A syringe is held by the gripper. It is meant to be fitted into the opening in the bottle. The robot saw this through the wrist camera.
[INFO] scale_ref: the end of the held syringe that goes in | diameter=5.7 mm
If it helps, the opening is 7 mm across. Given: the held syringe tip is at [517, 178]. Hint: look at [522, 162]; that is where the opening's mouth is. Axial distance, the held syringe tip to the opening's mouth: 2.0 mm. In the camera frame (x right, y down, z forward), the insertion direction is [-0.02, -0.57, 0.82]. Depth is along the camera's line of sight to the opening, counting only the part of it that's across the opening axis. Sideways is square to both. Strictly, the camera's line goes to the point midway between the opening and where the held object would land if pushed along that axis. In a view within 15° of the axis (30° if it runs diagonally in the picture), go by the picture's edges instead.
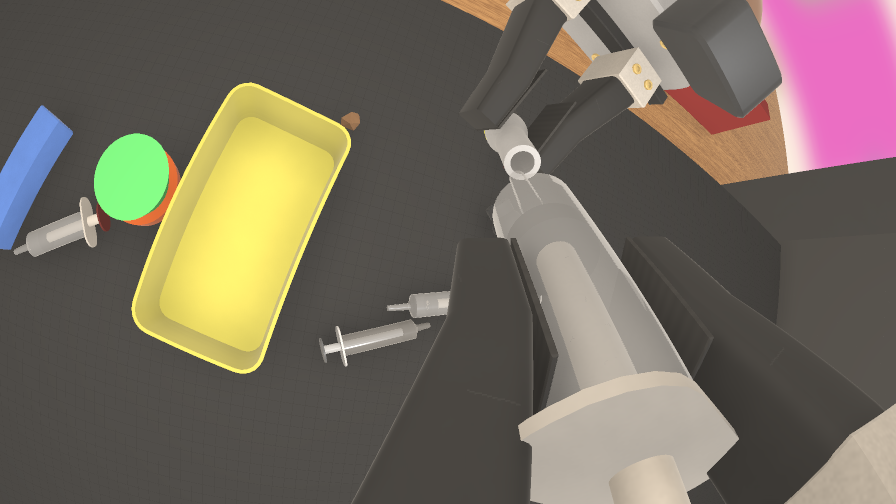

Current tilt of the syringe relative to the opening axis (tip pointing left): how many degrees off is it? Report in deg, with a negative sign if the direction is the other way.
+1
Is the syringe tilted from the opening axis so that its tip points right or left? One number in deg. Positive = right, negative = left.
-1
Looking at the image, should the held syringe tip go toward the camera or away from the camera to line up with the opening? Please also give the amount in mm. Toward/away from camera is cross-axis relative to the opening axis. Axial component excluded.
3 mm toward
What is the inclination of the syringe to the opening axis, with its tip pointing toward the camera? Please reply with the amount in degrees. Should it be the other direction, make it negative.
-2
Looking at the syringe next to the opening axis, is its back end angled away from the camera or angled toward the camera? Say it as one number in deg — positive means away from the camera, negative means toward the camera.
-2
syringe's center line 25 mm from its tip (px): [537, 219]
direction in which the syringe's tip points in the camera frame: [-0.03, -0.54, 0.84]
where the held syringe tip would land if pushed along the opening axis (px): [516, 175]
